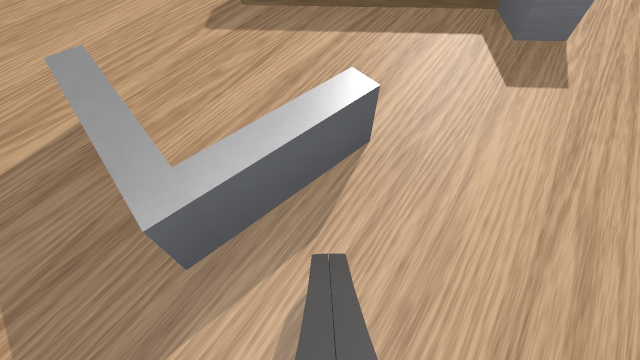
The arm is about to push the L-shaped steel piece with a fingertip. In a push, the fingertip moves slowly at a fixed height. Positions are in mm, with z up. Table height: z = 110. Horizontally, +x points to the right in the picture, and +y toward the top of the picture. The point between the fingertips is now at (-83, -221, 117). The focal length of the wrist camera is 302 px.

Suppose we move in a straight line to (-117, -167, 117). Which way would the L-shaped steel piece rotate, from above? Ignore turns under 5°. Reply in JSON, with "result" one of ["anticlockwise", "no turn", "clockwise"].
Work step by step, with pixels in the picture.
The push goes from (328, 261) to (246, 139).
In the picture, it goes mostly up.
The center of mass is at (196, 147). Projected to the push's height, it's at (203, 161).
The push's line passes right of the center of mass.
Pushing up, right of the center of mass, turns it counterclockwise.
Answer: {"result": "anticlockwise"}
